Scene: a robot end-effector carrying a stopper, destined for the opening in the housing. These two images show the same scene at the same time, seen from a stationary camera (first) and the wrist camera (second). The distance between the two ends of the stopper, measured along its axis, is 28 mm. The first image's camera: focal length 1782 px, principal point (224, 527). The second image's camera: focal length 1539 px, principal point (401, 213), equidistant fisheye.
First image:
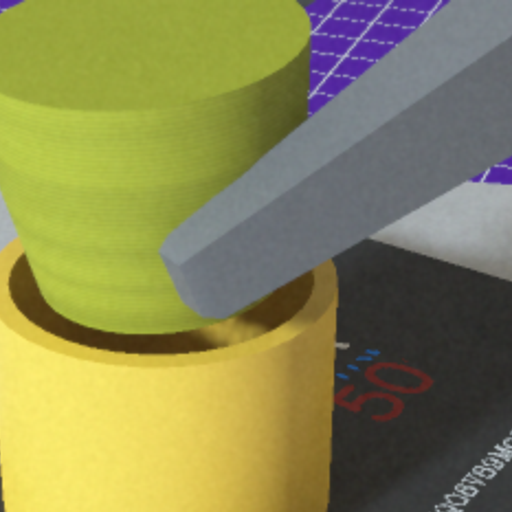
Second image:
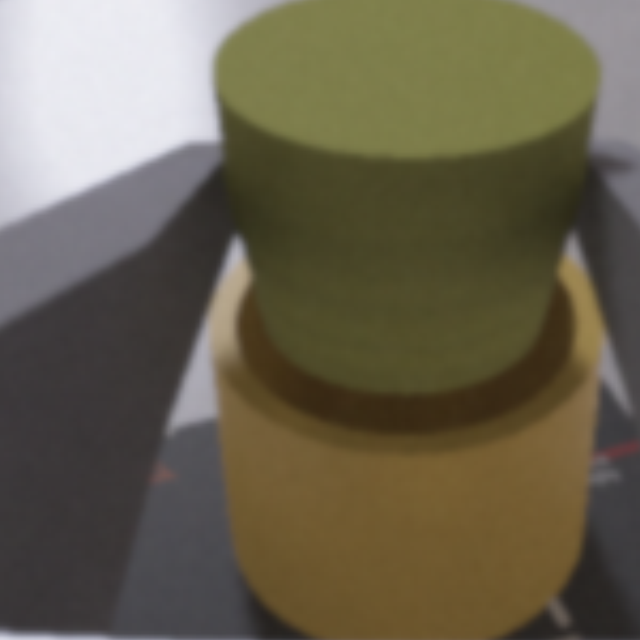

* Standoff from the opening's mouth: 1.2 mm
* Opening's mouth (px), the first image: (161, 276)
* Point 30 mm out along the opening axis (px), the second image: (404, 59)
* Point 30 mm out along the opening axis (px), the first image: (155, 20)
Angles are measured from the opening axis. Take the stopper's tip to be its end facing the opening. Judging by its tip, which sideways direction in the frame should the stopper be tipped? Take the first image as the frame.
Left
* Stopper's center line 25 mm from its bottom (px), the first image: (141, 59)
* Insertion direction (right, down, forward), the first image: [0.00, 0.81, 0.59]
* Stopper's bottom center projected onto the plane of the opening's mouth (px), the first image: (163, 278)
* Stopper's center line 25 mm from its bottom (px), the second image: (405, 85)
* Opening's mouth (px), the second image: (406, 316)
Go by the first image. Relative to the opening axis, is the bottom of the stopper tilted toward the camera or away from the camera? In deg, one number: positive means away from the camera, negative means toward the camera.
1
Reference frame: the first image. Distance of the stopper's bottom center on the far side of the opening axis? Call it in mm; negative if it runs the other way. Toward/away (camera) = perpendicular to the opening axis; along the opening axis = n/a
-0.3
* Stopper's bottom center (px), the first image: (162, 268)
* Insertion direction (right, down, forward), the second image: [0.01, 0.81, 0.59]
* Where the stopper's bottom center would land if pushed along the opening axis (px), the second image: (402, 316)
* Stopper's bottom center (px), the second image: (402, 306)
